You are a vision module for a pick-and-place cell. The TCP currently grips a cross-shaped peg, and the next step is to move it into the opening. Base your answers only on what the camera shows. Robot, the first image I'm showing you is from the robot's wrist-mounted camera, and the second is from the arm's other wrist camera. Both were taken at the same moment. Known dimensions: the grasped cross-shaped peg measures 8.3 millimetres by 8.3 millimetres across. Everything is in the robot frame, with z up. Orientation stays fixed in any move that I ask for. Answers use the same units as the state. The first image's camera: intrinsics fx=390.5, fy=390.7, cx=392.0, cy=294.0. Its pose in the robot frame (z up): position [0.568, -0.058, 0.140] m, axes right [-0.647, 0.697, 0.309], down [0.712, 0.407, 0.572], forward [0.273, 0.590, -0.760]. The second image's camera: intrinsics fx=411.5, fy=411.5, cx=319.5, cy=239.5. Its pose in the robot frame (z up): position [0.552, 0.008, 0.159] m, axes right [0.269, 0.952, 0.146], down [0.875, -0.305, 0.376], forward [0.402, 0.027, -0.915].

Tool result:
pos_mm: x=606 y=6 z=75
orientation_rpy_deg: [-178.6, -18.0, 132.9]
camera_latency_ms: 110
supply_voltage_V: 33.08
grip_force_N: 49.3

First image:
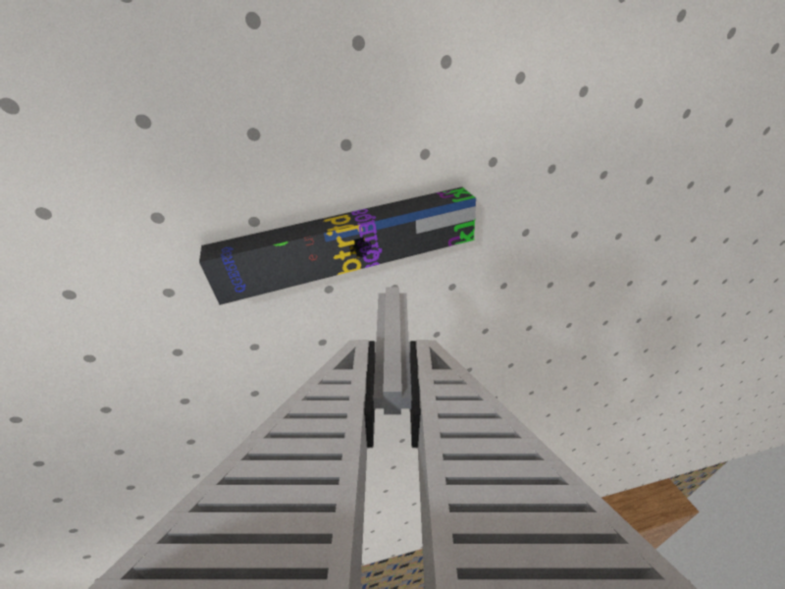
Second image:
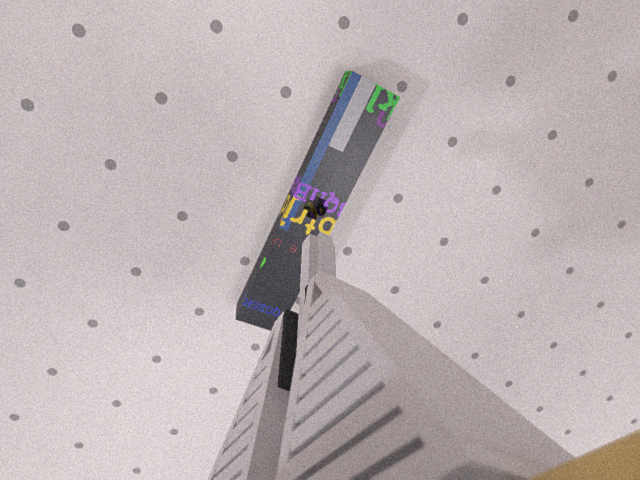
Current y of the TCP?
6 mm
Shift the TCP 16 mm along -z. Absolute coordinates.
x=606 y=6 z=59
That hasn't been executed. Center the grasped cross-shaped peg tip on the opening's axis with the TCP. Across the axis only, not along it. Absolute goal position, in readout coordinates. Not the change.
x=610 y=10 z=75
